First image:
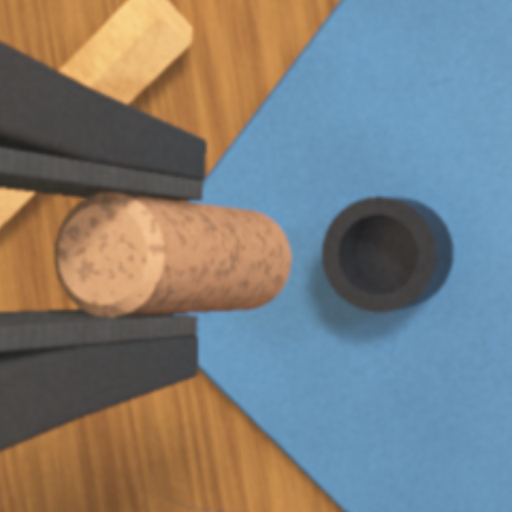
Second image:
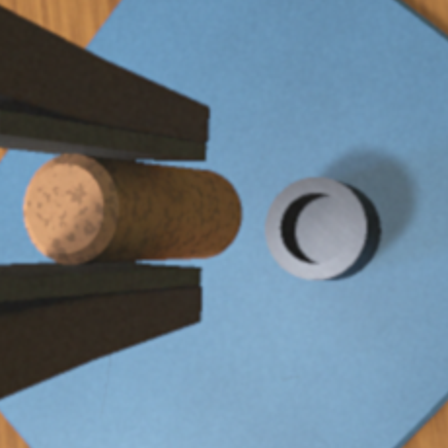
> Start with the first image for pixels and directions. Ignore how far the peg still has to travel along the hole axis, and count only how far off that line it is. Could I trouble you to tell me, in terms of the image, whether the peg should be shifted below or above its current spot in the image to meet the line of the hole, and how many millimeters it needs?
Below, 1 mm
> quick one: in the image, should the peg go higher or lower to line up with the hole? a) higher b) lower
b
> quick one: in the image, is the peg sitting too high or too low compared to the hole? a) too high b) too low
a
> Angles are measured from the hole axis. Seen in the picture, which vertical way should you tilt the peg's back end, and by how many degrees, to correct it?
Down, 2.5°
